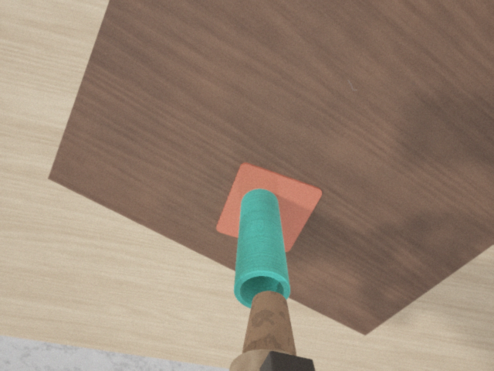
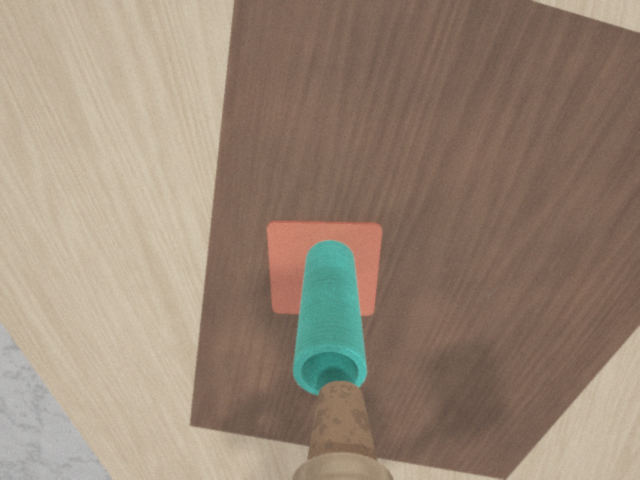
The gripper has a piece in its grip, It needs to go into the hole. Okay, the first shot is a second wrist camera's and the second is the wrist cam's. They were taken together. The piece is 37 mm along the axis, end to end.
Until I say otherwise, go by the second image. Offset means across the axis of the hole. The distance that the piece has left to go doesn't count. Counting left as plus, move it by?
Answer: 3.0 mm

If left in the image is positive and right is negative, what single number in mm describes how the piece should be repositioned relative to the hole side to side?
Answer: +3.0 mm

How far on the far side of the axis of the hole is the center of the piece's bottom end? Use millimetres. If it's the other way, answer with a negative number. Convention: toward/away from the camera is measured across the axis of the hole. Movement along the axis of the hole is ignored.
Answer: +1.8

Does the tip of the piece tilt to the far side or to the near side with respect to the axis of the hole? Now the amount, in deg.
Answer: 3° to the far side

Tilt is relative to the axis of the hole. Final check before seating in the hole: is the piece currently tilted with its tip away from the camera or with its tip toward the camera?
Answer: It is tilted with its tip 3° away from the camera.
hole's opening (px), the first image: (261, 292)
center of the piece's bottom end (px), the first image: (269, 303)
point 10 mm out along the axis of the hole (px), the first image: (262, 314)
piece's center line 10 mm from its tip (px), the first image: (269, 328)
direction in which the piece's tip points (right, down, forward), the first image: [0.08, -0.46, 0.88]
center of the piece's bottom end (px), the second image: (340, 397)
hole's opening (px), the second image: (329, 373)
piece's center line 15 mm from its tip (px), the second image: (341, 446)
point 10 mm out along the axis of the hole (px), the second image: (329, 401)
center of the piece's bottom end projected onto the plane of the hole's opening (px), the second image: (339, 377)
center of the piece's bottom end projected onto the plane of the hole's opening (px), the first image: (268, 287)
